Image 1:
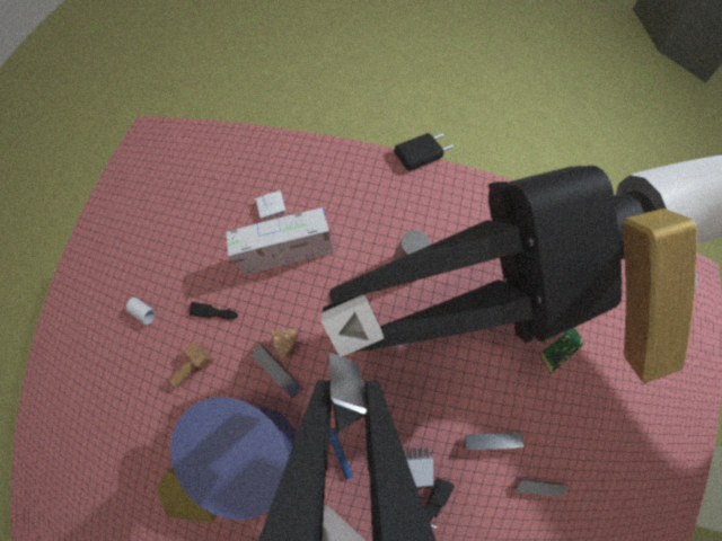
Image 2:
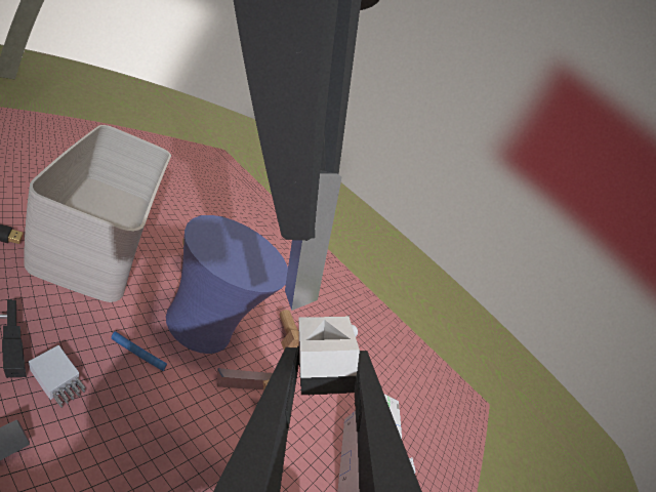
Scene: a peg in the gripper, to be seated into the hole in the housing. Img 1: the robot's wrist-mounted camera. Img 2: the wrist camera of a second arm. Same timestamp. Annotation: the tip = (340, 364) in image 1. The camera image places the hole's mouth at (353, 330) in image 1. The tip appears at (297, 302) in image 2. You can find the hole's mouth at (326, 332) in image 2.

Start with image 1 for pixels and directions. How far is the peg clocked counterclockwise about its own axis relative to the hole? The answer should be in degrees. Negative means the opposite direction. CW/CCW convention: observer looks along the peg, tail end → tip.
42
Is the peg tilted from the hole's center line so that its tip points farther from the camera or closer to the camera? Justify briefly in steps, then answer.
If it were straight, the peg would be seen about 28° from end-on
It's seen about 19° from end-on
Its tail end leans 28 - 19 = 9° closer to the camera, so its tip points farther from the camera
Answer: farther
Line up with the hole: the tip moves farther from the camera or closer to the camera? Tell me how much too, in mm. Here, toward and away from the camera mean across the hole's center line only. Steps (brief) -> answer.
Image 1: tip at (340, 364), hole at (353, 330)
Image 2: tip at (297, 302), hole at (326, 332)
Let g be the gap along the axis, d the offset away from image 1's camera, and s the offset to the right in image 1
s ≈ -8.2 mm
In image 1 it looks 16.5 mm out along the axis: 0.38 g + 0.92 d + 0.06 s = 16.5
In image 2 it looks 12.4 mm out along the axis: 0.83 g + 0.12 d - 0.55 s = 12.4
Solving: g = 7.3 mm, d = 15.5 mm
Answer: 15.5 mm closer
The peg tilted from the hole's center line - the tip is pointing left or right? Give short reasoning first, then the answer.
Tip at (340, 364)
50 mm back along its center line: (345, 408)
If it were straight, that would be at (343, 425)
The difference has a component of 3.9 px right
At about 2.68 px/mm, that's 3.9 / 2.68 = 1.5 mm
Its tail end leans asin(1.5 / 50) = 2° that way, so its tip points left
Answer: left
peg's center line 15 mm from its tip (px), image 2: (302, 271)
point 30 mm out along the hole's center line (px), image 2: (330, 264)
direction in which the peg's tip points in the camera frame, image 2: [-0.18, 0.91, 0.37]
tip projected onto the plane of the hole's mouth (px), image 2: (297, 316)
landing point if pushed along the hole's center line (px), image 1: (339, 358)
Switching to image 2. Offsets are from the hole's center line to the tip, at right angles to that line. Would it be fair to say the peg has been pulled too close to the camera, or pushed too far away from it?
pushed
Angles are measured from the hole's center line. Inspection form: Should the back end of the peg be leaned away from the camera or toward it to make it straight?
The back end should be leaned 4° away from the camera.
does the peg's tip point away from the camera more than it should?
yes
